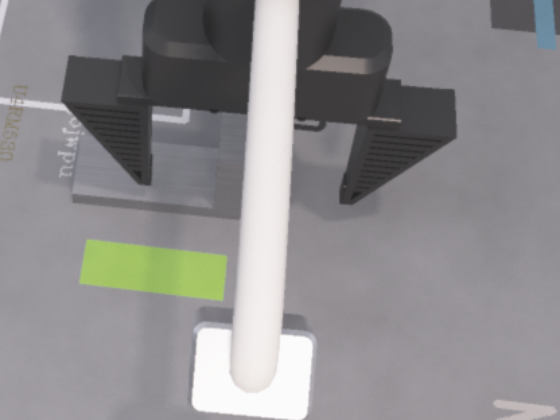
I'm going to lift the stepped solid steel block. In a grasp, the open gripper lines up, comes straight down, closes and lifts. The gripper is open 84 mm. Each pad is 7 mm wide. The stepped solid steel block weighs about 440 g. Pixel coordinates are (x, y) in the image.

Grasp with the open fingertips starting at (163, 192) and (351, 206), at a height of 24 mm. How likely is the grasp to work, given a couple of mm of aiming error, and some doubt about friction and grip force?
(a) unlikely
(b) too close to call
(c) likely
b
